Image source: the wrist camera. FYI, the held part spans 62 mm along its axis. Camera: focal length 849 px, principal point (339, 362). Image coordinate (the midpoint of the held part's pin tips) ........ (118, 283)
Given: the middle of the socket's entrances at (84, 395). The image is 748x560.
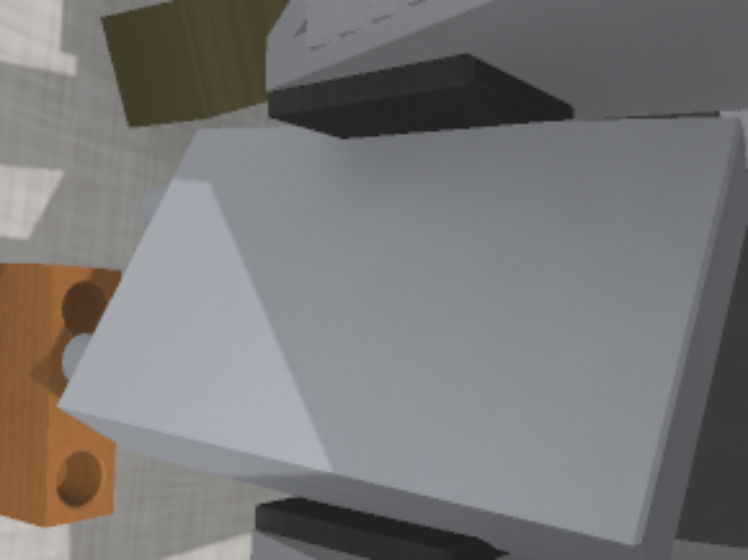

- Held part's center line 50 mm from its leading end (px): (548, 332)
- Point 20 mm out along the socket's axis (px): (215, 414)
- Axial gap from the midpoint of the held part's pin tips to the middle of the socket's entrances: 3 mm
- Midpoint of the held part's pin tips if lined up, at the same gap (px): (102, 397)
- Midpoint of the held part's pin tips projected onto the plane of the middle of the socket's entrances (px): (100, 282)
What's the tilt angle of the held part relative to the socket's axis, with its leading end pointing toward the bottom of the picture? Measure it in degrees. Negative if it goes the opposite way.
-3
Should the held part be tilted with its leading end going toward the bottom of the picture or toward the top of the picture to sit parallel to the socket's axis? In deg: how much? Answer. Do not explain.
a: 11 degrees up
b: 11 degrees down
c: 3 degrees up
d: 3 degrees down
d
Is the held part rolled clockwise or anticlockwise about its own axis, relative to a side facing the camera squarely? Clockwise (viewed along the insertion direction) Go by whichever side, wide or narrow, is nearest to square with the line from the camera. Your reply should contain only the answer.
Clockwise
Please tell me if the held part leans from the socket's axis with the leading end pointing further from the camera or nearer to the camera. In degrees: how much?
Nearer, 2 degrees
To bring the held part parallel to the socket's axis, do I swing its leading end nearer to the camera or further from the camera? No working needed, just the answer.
Further
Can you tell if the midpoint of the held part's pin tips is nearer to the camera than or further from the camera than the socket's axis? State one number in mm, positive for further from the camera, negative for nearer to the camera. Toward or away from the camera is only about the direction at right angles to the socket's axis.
1
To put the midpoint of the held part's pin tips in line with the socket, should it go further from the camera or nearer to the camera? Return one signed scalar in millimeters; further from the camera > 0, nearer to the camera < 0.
-1
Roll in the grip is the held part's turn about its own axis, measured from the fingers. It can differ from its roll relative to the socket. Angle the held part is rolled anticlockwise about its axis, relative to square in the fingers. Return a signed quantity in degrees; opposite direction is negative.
-29
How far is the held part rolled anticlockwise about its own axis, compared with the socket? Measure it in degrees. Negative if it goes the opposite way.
-29
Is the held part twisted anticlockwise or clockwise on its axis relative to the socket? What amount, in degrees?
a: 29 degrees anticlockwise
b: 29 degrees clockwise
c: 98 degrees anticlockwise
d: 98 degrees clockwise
b
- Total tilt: 4 degrees
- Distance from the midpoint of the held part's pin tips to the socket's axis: 13 mm
